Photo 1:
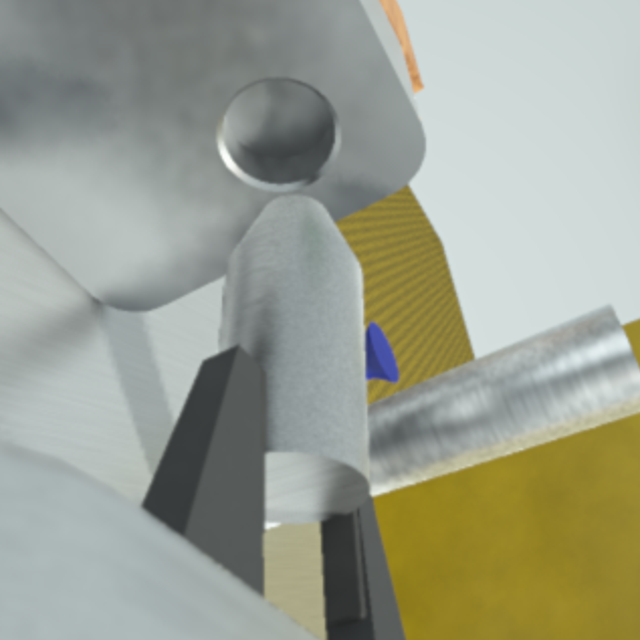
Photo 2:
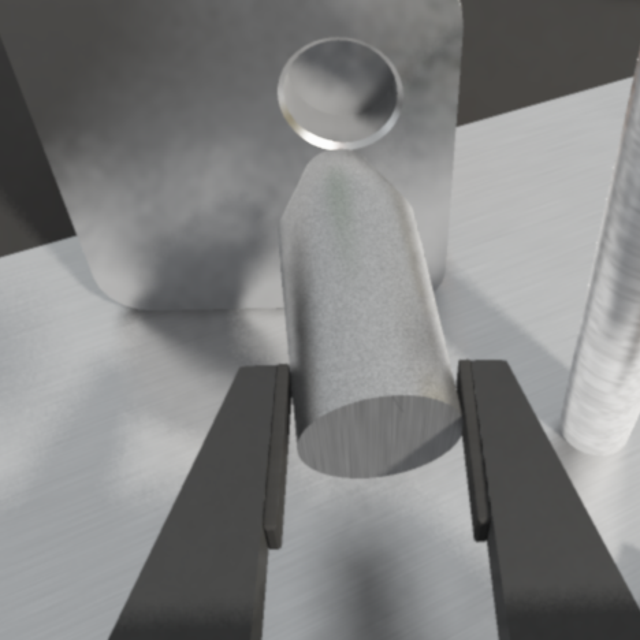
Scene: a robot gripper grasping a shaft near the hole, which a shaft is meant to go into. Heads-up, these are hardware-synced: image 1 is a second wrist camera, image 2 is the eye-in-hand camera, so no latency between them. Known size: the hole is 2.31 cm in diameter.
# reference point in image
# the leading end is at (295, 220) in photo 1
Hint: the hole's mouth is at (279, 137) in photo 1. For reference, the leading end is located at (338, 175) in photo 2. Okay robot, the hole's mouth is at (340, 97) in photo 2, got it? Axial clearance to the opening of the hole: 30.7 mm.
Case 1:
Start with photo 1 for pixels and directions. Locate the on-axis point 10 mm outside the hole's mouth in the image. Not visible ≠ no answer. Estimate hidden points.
(279, 164)
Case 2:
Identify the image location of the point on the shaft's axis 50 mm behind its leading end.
(288, 479)
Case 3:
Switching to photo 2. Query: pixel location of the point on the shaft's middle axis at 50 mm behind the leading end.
(379, 428)
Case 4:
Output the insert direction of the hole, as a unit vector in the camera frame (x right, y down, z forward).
[-0.05, -0.74, 0.68]
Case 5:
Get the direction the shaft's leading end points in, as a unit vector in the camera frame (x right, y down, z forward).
[-0.16, -0.80, 0.58]
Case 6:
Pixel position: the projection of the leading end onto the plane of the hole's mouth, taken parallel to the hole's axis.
(340, 83)
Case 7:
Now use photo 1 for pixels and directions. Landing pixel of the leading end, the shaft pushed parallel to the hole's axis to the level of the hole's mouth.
(292, 130)
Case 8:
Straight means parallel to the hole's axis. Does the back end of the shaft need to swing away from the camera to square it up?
No
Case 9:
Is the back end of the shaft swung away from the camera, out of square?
Yes
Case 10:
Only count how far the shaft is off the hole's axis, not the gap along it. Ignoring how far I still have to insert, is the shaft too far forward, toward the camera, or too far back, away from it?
It's too far forward.
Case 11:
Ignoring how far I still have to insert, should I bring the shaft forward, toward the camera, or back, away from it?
I should bring it back.
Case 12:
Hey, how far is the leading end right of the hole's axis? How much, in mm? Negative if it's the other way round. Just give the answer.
2.7
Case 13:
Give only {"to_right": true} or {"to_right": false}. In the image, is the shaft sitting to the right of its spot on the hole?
{"to_right": true}
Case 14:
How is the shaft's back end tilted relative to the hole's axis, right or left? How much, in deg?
Left, 2°
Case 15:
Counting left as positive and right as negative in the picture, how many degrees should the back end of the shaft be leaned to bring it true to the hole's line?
-2°
